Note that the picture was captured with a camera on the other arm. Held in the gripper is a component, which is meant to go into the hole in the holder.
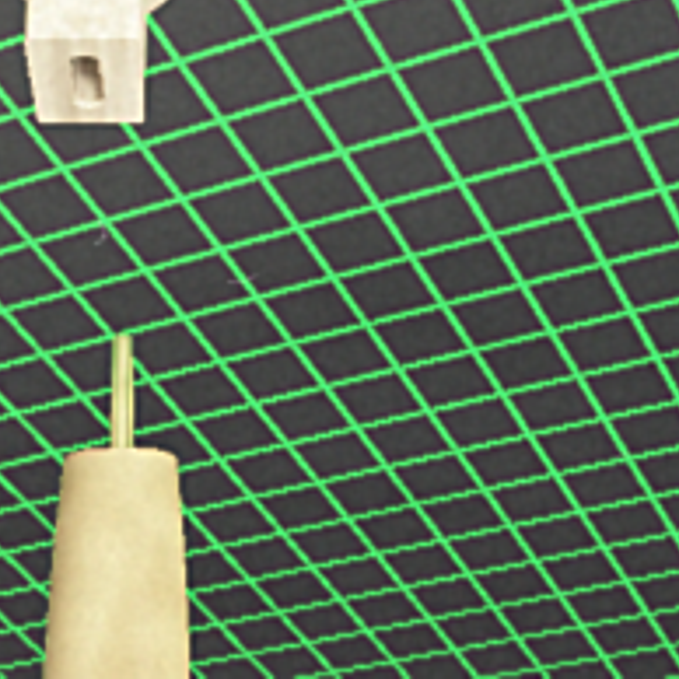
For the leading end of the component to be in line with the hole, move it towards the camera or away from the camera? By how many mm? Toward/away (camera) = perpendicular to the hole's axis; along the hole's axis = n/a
0.5 mm towards
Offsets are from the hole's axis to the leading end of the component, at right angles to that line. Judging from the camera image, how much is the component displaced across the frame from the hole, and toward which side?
2.5 mm toward the right
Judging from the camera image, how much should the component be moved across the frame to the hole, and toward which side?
2.5 mm toward the left
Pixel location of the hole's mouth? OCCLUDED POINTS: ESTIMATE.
[86, 82]
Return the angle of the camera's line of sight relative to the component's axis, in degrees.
73
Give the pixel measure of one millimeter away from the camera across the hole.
7.5
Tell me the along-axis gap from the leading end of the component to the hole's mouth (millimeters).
15.5
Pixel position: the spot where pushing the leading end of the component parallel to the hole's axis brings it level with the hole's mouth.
[128, 87]
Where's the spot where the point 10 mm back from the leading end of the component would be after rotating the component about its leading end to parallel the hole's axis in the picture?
[118, 549]
